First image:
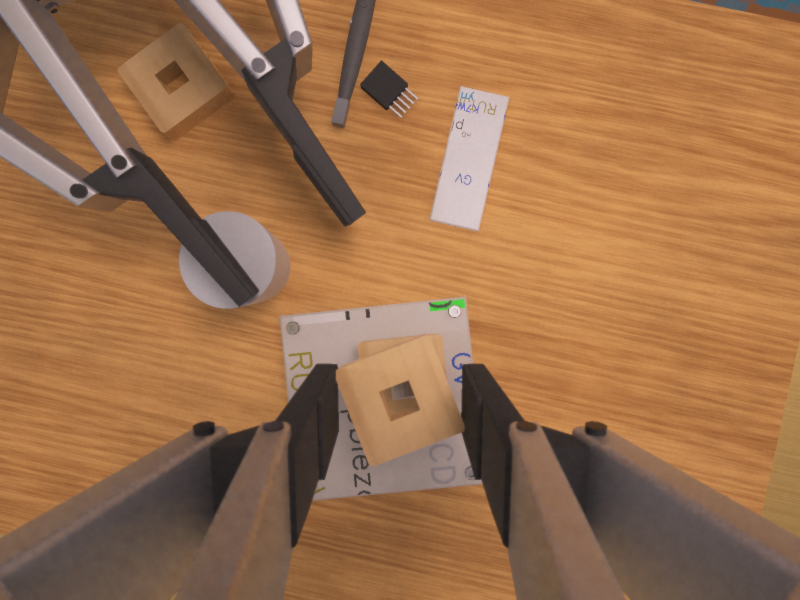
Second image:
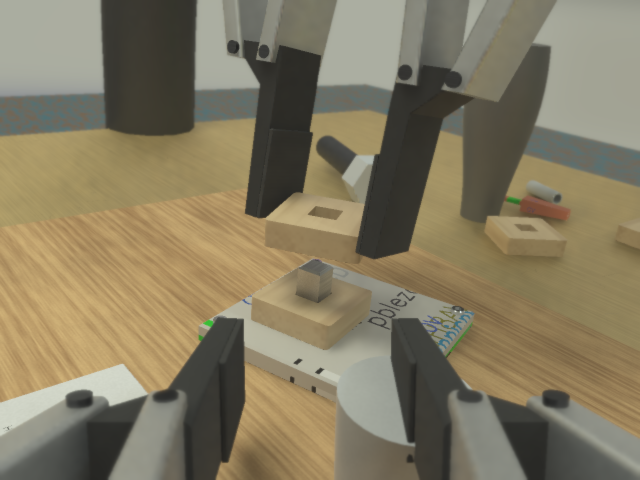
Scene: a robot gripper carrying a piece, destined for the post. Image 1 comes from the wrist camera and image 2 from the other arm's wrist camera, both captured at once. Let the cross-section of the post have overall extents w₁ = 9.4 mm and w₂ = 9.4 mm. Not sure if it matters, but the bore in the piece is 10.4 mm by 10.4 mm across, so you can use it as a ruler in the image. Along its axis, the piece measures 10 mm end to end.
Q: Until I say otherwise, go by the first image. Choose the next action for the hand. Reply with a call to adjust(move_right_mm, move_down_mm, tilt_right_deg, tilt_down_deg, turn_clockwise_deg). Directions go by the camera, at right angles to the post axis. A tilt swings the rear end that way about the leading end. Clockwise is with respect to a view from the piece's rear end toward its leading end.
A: adjust(1.2, -1.1, 0, 0, 15)
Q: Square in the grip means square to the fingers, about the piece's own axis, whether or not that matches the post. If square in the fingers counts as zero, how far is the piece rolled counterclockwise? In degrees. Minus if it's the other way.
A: 21
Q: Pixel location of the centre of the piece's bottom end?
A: (400, 395)
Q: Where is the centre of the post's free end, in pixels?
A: (403, 386)
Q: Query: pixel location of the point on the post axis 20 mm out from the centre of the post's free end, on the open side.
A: (403, 397)
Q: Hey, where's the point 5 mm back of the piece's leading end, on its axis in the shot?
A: (399, 397)
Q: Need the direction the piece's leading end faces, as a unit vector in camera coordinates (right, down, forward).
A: [0.02, 0.01, 1.00]
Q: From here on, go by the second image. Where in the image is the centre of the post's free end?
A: (316, 265)
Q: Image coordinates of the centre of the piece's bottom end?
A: (323, 238)
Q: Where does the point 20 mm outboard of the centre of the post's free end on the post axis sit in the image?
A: (321, 214)
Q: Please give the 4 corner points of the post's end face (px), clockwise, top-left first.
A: (301, 266), (312, 259), (330, 265), (319, 272)
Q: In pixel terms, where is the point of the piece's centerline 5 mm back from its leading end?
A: (324, 225)
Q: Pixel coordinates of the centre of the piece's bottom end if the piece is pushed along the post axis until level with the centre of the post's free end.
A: (320, 265)
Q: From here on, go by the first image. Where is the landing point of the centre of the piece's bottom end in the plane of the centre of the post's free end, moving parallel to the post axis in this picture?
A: (400, 389)
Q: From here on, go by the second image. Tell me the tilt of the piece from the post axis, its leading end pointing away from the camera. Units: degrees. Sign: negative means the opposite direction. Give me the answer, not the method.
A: 0
